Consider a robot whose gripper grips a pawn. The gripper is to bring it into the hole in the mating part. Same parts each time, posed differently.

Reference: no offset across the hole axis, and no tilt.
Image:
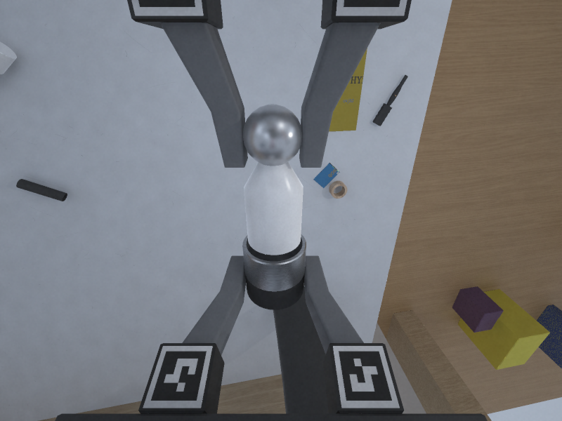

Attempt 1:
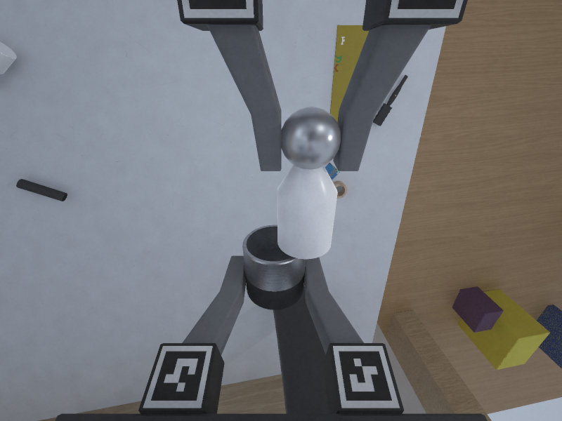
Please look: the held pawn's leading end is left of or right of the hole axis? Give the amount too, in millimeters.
Right, 11.3 mm
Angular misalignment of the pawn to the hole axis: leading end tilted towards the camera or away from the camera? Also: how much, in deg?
0°
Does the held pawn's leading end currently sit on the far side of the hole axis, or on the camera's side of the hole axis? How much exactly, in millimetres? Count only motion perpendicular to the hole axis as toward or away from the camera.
Camera's side, 1.0 mm
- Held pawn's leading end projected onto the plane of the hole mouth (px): (303, 244)

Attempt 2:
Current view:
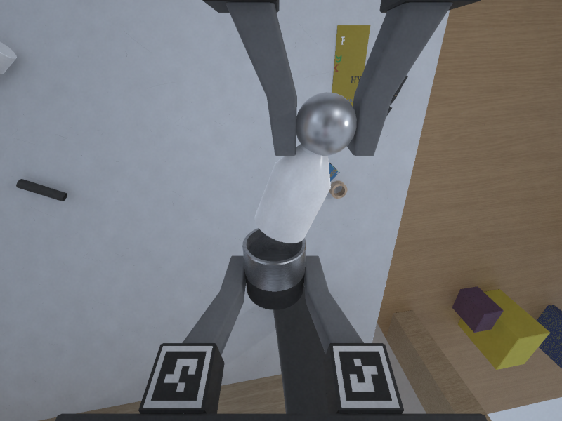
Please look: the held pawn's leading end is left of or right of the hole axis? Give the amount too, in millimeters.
Right, 2.1 mm
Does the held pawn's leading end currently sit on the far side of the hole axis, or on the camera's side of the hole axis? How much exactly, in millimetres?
Far side, 0.4 mm
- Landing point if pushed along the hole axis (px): (280, 241)

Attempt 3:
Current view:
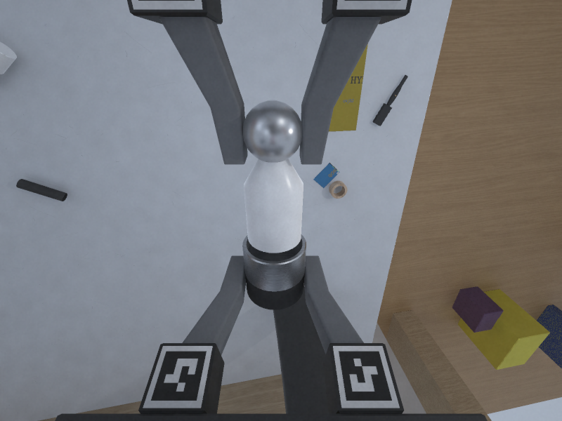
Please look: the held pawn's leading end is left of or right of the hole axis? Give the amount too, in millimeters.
Right, 0.1 mm
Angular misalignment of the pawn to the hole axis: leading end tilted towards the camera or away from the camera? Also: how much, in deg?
0°
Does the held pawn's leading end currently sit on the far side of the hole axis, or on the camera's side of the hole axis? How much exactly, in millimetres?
Camera's side, 0.2 mm
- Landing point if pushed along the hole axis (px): (274, 242)

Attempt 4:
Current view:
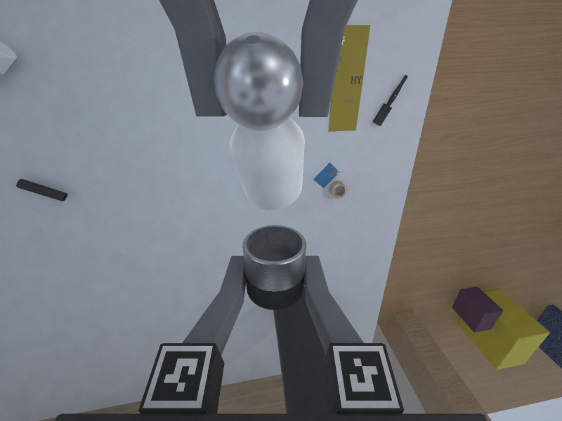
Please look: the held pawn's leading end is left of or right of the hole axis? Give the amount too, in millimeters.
Left, 0.2 mm
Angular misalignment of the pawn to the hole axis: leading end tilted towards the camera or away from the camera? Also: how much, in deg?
Away, 33°
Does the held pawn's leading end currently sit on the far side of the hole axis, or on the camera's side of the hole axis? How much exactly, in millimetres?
Far side, 1.8 mm
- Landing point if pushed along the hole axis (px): (274, 239)

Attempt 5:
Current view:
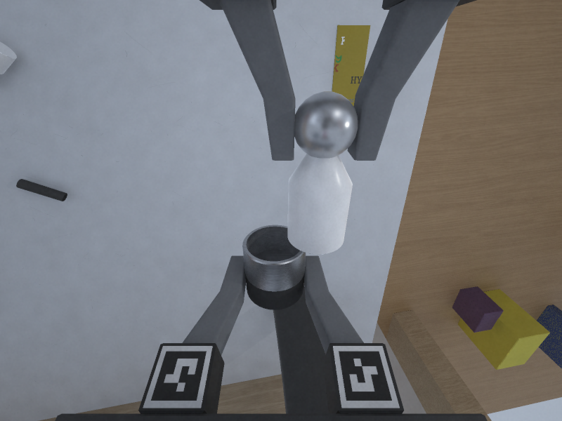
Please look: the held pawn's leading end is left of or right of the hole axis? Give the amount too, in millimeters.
Right, 15.1 mm
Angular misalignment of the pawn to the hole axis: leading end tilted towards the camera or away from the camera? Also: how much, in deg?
0°
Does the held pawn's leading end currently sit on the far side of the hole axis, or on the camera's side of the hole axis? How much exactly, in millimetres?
Camera's side, 3.0 mm
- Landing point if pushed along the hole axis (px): (314, 248)

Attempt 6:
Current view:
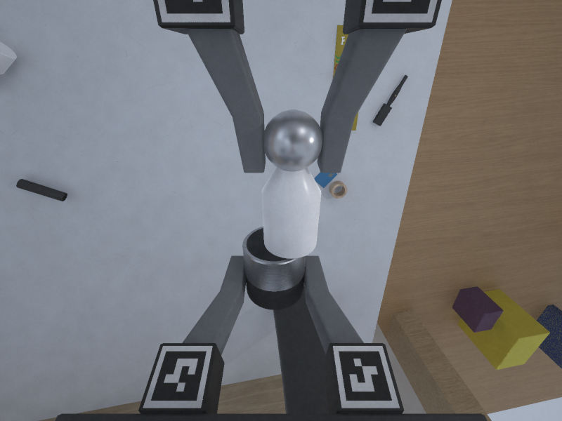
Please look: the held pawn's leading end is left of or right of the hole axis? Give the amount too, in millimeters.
Right, 6.0 mm
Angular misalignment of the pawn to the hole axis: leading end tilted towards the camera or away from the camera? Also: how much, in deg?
Away, 2°
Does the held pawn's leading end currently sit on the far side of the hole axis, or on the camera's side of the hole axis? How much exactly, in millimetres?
0.0 mm
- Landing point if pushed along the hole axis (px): (290, 242)

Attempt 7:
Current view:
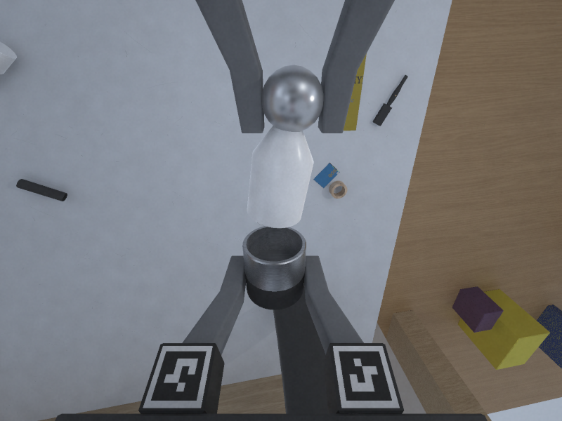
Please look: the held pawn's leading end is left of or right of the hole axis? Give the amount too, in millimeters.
0.0 mm
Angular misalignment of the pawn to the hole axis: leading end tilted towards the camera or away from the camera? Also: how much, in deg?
0°
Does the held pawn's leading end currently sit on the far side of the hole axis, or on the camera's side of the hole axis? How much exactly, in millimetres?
Far side, 2.1 mm
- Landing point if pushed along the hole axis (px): (274, 238)
